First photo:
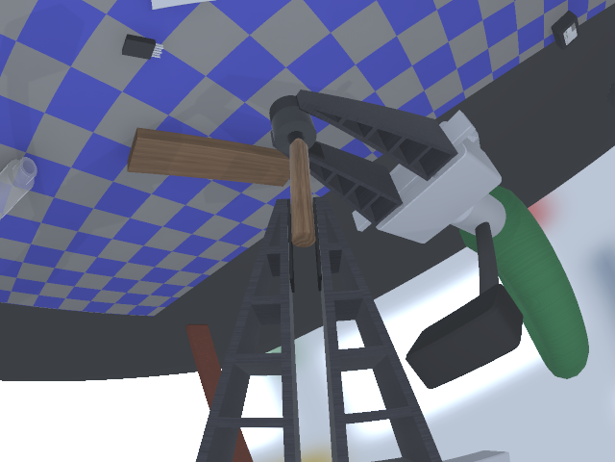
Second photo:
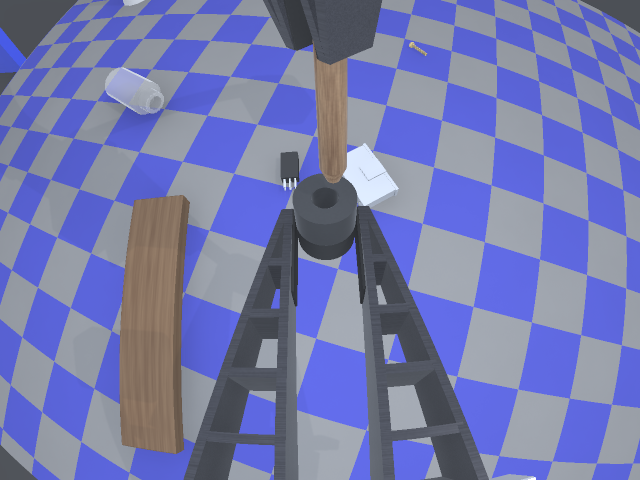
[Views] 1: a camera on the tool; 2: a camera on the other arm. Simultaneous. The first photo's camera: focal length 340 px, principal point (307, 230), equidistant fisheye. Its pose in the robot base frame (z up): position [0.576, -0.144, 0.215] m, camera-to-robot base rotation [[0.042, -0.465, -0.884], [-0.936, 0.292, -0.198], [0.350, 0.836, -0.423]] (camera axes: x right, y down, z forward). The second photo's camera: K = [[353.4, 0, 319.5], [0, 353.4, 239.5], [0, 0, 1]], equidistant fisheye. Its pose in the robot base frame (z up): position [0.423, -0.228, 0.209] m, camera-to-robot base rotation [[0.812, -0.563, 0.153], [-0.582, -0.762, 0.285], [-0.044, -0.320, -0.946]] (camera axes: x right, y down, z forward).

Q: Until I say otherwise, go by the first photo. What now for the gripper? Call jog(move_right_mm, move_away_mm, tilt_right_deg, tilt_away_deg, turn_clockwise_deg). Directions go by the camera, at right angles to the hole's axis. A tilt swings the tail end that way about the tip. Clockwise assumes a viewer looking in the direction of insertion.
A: jog(-0.8, 3.2, 7, 7, 0)
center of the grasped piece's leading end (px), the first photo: (298, 141)
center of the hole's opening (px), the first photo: (295, 138)
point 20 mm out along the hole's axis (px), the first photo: (302, 164)
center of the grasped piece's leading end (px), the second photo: (333, 179)
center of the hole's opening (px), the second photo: (324, 197)
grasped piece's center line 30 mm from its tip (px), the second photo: (331, 93)
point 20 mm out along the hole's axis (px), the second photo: (323, 154)
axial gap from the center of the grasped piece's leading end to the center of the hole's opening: 7.1 mm
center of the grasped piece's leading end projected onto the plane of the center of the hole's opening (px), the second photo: (333, 193)
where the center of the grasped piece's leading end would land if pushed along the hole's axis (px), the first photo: (295, 132)
